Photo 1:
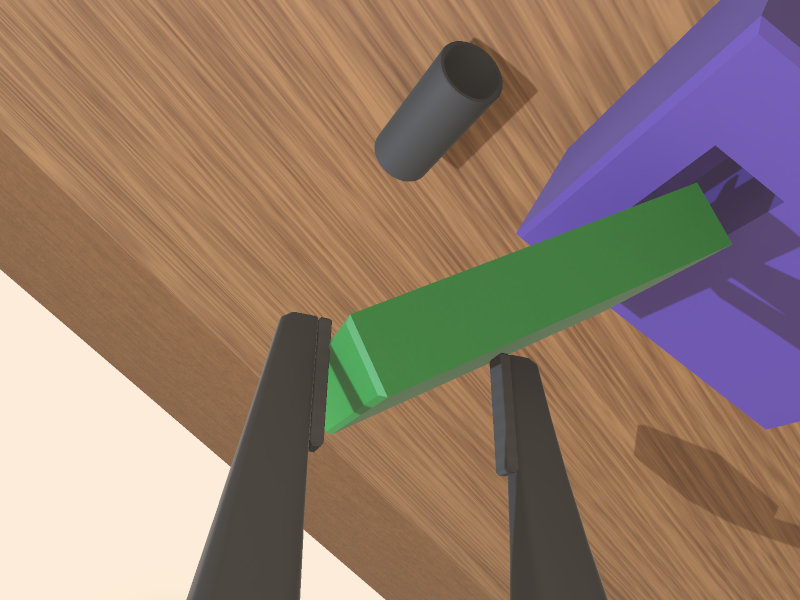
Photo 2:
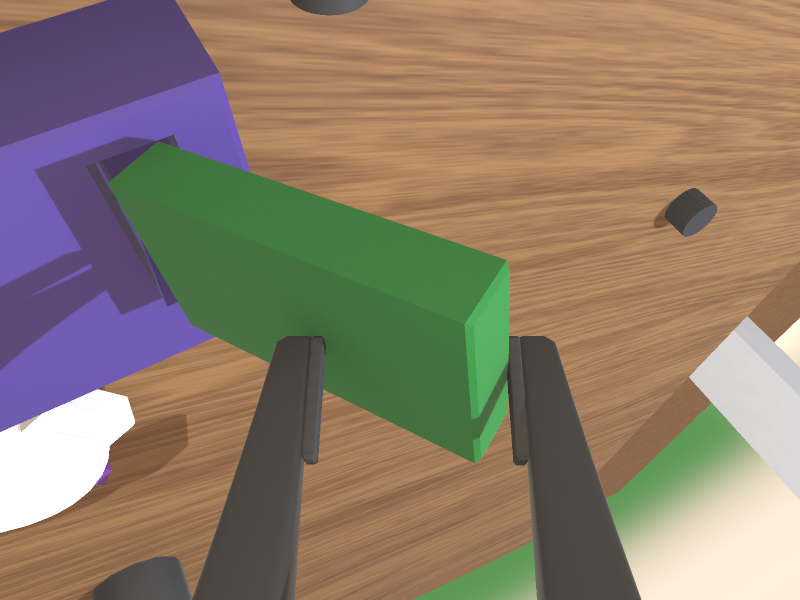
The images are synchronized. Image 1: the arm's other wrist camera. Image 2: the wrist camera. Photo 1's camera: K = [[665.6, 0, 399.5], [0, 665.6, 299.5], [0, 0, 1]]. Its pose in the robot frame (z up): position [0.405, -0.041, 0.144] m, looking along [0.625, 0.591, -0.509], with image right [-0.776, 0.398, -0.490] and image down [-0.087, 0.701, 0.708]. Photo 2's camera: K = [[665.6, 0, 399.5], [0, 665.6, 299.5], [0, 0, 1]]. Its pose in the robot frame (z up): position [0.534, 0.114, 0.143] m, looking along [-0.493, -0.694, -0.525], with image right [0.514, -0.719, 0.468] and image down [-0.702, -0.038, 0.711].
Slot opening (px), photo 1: (662, 230)
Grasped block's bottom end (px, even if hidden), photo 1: (647, 254)
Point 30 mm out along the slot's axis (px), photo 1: (616, 337)
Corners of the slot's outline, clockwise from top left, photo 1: (570, 252), (715, 145), (784, 202), (623, 294)
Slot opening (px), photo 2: (170, 230)
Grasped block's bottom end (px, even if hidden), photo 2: (173, 240)
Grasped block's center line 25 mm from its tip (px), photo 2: (267, 280)
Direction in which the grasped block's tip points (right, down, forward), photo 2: [-0.85, -0.34, 0.41]
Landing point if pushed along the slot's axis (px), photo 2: (165, 222)
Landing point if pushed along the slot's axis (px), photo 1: (654, 236)
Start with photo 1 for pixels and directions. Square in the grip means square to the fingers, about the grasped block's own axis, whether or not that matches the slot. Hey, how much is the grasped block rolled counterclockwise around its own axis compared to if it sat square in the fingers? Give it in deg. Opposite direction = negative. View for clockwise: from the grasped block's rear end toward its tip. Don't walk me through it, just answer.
11
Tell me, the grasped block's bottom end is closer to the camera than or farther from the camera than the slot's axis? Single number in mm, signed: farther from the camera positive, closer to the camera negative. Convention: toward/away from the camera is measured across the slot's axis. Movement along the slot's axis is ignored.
2.3
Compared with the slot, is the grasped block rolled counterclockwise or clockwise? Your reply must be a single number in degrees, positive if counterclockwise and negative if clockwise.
0
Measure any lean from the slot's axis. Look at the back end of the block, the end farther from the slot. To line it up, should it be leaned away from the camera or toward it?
Away
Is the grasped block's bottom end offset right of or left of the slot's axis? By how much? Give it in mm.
1.0 mm left
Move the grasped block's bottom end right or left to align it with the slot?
Right
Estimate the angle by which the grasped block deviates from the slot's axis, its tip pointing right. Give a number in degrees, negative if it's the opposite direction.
31
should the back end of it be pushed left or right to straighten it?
right
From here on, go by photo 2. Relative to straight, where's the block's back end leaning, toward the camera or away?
It's leaning toward the camera.
